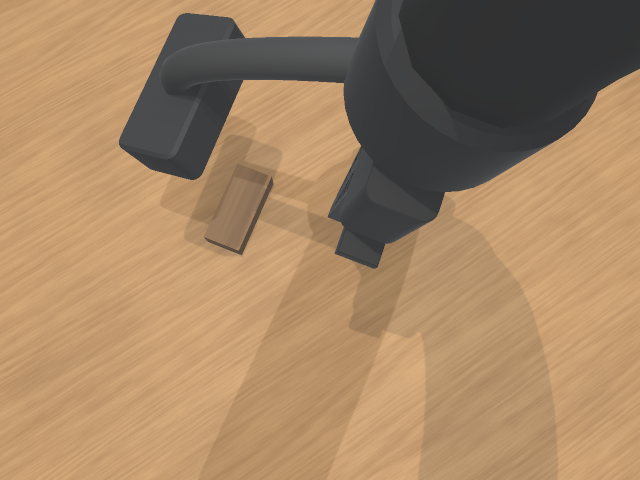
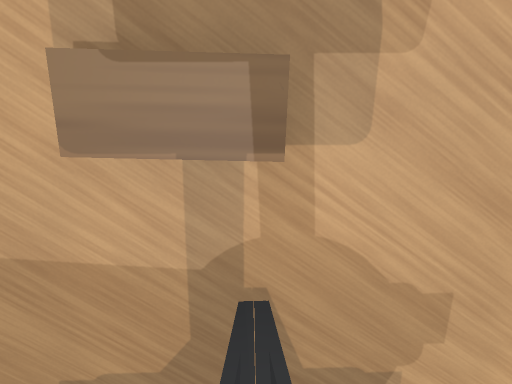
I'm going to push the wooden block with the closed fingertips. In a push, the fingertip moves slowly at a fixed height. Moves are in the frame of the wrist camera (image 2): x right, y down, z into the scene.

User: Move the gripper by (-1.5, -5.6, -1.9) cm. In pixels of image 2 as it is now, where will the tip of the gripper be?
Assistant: (186, 95)

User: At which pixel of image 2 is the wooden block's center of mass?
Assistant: (176, 104)

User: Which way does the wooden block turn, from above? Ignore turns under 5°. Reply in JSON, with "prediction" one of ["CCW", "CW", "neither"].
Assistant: {"prediction": "CCW"}

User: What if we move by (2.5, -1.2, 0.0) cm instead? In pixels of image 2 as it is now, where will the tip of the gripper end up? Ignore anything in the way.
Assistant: (344, 269)
